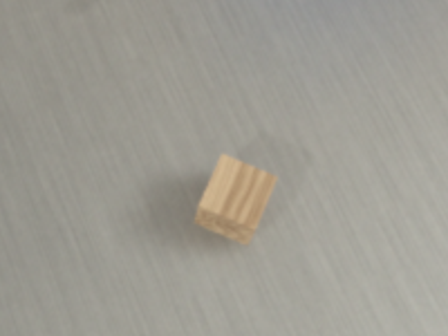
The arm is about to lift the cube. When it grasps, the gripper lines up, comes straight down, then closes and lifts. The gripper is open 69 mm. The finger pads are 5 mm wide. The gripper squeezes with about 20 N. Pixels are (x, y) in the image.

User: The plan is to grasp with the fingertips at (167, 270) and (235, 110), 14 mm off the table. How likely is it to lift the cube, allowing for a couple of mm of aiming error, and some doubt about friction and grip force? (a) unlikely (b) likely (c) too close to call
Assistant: c
